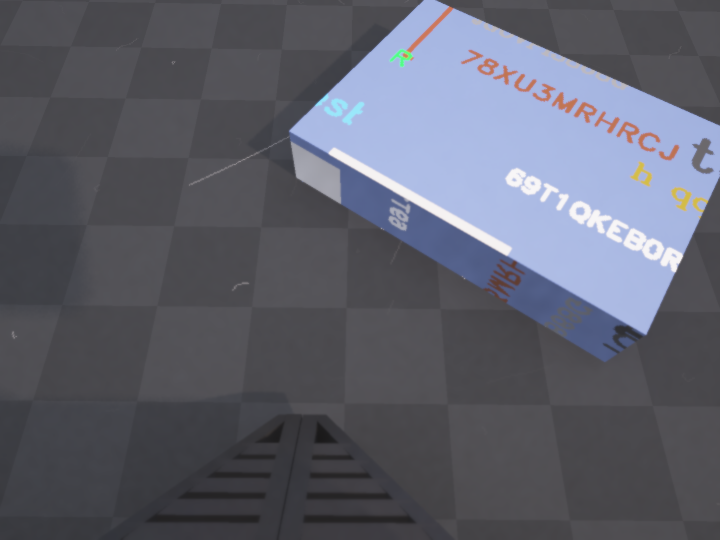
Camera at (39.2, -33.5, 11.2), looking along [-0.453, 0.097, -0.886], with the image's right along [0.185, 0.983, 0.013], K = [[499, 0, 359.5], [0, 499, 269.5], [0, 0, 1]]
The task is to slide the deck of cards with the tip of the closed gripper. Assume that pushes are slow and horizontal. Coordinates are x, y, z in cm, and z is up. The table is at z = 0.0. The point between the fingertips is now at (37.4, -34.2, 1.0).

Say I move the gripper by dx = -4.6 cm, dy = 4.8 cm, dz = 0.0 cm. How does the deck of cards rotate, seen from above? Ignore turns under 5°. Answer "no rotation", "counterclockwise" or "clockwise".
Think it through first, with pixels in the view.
The push goes from (302, 431) to (469, 206).
In the view, it goes mostly up.
The center of mass is at (505, 157).
The push's line passes through the center of mass.
Pushing up, through the center of mass, slides it with almost no turn.
Answer: no rotation
